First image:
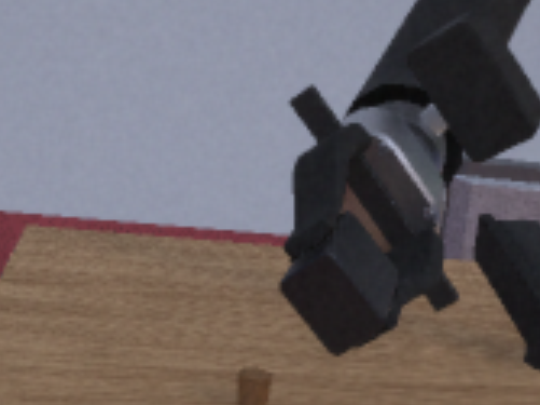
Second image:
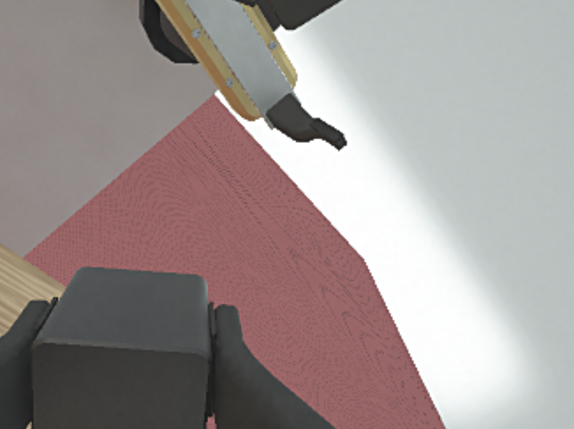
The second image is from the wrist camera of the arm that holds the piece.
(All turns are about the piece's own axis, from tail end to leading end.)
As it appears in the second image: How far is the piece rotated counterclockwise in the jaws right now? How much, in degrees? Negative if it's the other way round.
-3

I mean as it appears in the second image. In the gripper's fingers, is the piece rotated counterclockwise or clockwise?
Clockwise
